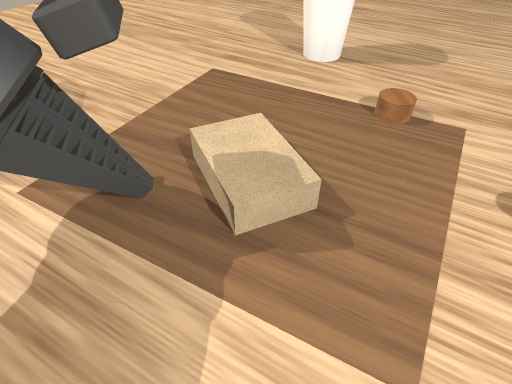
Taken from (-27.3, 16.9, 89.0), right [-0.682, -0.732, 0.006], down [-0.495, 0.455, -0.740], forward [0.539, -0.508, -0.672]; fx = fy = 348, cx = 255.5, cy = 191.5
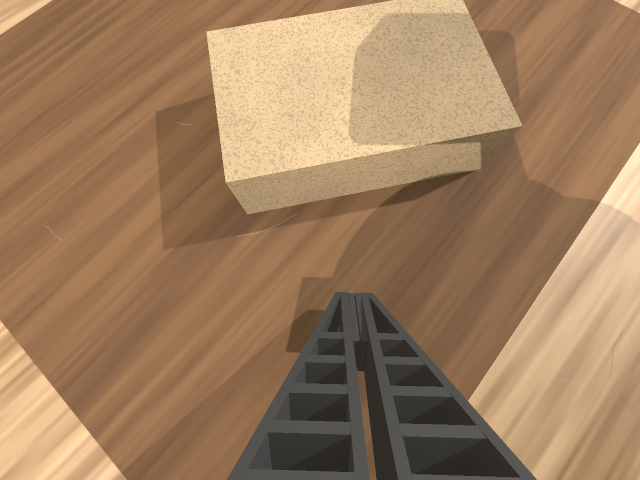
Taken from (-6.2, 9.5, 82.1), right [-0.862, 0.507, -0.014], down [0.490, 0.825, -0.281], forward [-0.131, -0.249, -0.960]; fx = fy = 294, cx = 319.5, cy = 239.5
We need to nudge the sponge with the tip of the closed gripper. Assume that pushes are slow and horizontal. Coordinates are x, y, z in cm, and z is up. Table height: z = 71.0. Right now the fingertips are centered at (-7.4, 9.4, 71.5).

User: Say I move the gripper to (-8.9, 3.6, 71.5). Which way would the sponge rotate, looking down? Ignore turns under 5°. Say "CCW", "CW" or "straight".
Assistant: CW

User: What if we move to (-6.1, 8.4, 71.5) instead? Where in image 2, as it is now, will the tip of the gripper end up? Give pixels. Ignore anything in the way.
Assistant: (307, 301)
